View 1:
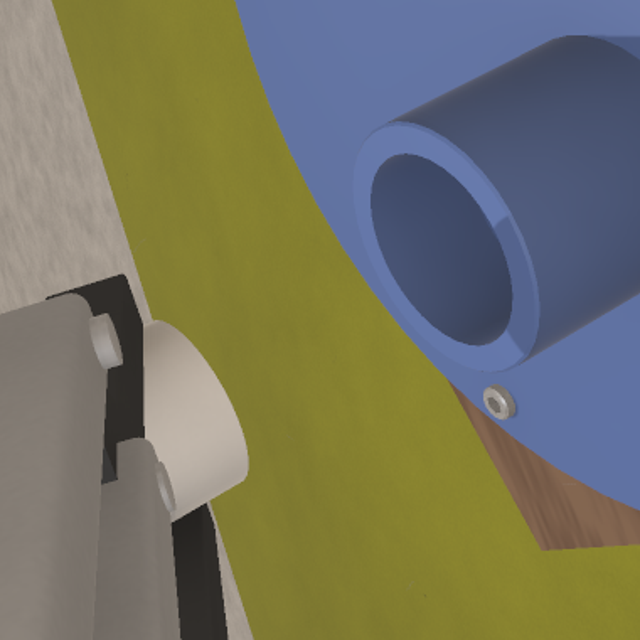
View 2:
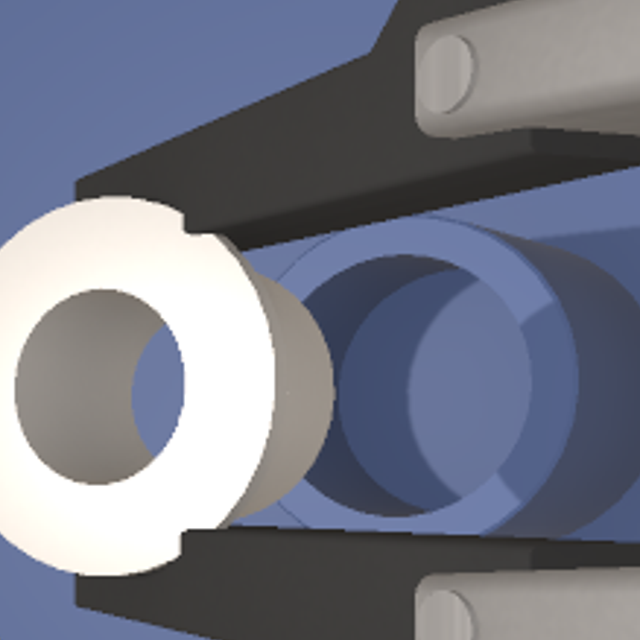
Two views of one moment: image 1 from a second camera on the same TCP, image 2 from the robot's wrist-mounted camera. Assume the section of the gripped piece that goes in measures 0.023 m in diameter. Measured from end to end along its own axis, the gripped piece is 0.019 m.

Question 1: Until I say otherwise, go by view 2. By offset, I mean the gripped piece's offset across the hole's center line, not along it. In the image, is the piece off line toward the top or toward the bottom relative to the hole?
Toward the bottom
